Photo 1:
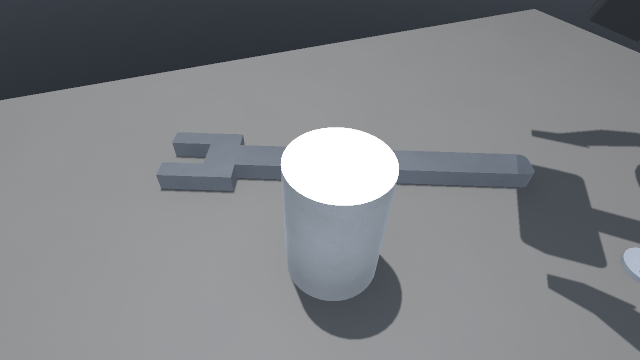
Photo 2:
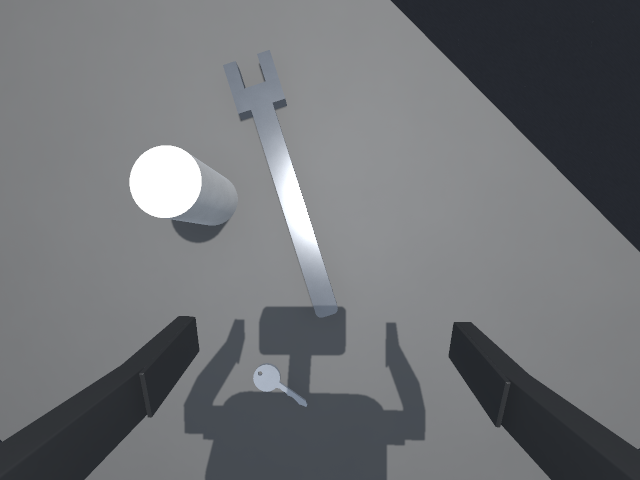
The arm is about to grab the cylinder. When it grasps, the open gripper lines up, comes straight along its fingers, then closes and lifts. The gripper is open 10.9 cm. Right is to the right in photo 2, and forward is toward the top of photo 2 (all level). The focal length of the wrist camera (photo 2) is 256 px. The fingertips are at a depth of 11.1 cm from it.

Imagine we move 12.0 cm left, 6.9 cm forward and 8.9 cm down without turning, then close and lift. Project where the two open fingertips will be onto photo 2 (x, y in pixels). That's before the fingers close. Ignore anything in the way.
(104, 206) and (240, 207)

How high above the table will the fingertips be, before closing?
2.8 cm

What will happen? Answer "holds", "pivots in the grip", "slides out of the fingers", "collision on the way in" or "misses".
holds
